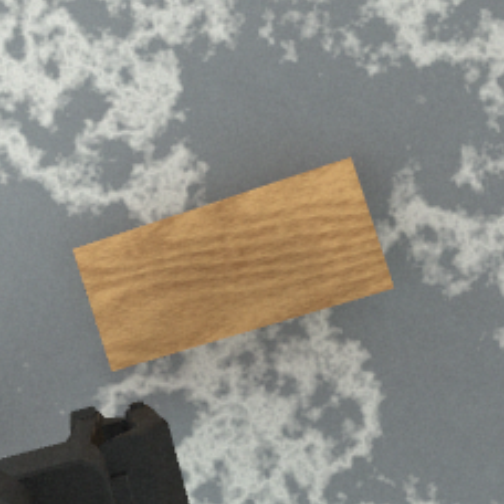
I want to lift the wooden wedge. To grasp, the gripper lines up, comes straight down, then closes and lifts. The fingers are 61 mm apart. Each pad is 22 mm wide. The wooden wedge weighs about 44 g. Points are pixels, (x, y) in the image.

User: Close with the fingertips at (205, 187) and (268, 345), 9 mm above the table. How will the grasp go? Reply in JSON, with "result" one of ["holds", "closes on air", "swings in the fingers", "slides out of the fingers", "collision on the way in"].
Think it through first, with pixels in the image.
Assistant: Way in: clear.
The fingers overlap it by 11 mm from their tips.
Width at the pads: 47 mm
Once gripped, the pads press on it head-on.
Weight: about 44 g
Center of mass: (260, 256), 9 mm horizontally from the middle of where it's gripped
The pads can hold that.
Answer: {"result": "holds"}
